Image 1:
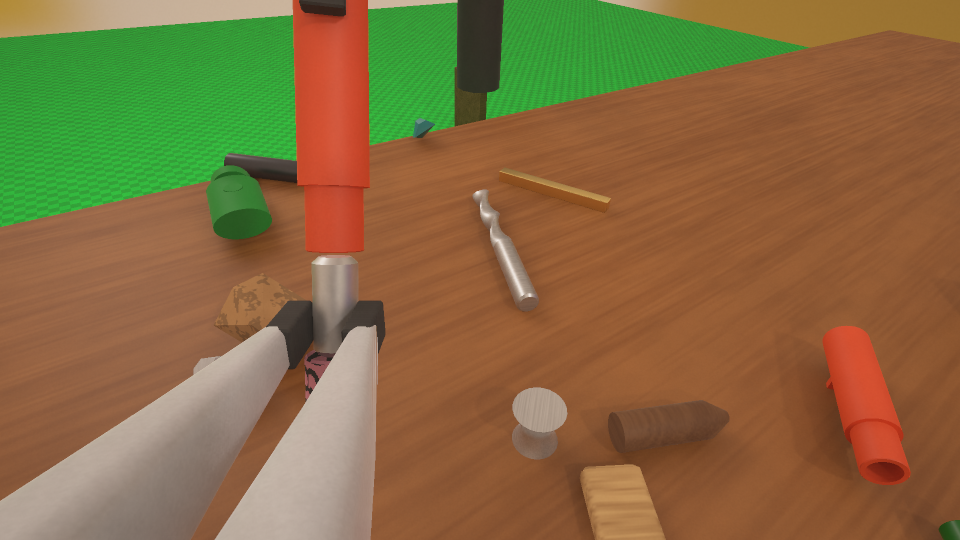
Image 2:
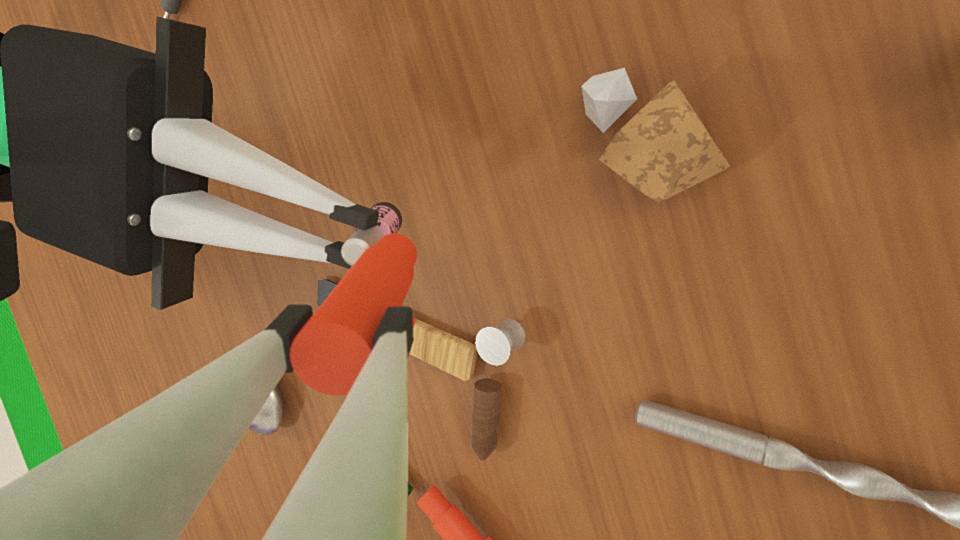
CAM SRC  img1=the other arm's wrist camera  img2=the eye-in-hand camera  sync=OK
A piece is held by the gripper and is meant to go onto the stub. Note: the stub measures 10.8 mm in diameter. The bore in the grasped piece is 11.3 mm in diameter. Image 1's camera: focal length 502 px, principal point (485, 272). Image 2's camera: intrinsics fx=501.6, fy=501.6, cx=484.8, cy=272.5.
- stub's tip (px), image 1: (335, 256)
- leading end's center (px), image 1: (335, 250)
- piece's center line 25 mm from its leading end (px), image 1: (333, 155)
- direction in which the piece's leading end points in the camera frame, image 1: [-0.02, 0.99, 0.12]
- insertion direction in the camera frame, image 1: [-0.02, 0.99, 0.12]
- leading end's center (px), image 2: (396, 253)
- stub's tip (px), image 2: (355, 254)
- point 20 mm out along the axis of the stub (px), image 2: (338, 274)
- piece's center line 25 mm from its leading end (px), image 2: (380, 279)
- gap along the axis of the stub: 0 mm
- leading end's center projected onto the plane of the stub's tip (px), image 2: (396, 253)
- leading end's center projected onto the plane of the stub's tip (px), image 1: (335, 251)
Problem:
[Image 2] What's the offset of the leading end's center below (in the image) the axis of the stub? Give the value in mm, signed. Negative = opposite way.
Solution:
-1
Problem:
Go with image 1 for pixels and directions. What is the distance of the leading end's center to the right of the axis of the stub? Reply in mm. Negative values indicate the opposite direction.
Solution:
0
